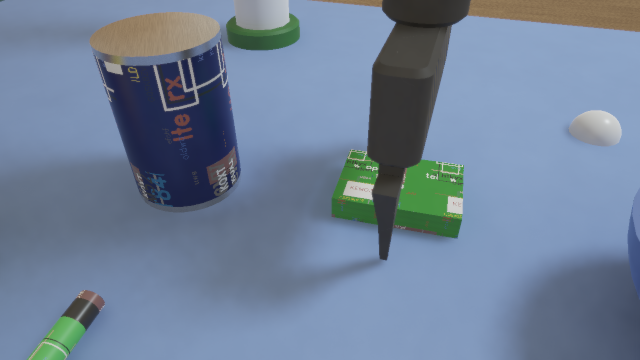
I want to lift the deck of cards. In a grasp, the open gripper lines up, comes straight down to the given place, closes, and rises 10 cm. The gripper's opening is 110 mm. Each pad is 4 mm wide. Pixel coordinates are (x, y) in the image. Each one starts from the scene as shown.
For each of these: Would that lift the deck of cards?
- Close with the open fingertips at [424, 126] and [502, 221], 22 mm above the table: No
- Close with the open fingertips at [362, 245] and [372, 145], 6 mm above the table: Yes
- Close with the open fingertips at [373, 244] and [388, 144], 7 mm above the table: Yes
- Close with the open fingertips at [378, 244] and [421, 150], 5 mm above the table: Yes
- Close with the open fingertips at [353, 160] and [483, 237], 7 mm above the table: No
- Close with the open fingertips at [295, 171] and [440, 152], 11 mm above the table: No
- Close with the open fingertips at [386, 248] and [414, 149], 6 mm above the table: Yes
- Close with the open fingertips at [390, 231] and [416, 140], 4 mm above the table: Yes
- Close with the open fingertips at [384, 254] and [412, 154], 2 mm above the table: Yes
